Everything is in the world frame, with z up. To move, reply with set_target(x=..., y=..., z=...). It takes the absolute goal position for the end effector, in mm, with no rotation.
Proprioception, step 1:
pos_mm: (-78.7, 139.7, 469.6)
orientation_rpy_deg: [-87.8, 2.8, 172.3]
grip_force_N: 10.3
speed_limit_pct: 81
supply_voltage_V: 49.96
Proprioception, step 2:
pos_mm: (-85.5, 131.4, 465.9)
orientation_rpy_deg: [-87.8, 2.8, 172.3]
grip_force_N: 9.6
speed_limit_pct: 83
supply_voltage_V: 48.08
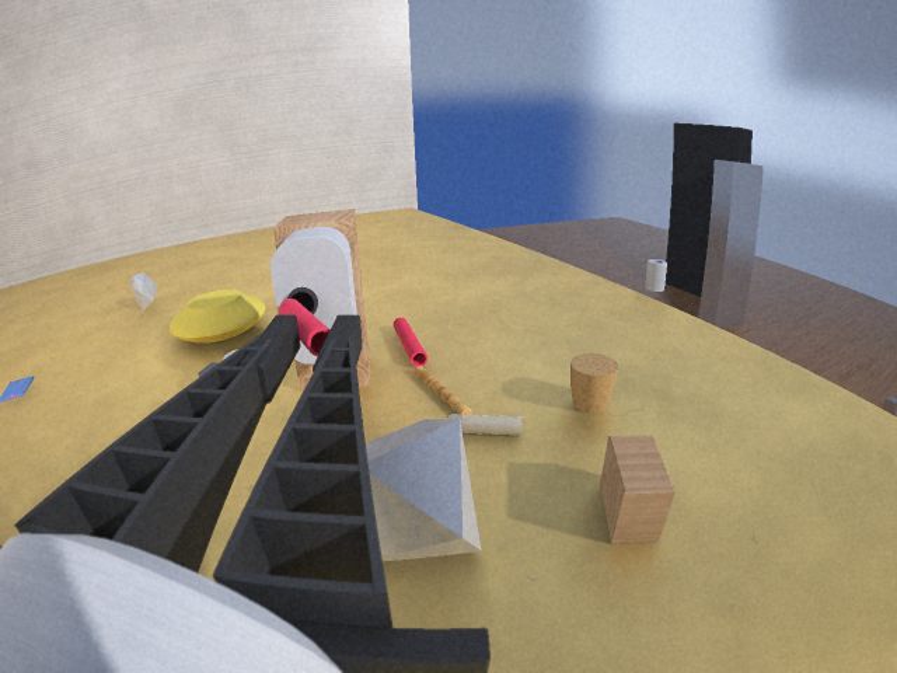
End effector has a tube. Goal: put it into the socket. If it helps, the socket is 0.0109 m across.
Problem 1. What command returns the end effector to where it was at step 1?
set_target(x=-78.7, y=139.7, z=469.6)

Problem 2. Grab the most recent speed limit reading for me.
83%

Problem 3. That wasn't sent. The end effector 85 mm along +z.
set_target(x=-85.5, y=131.4, z=550.9)
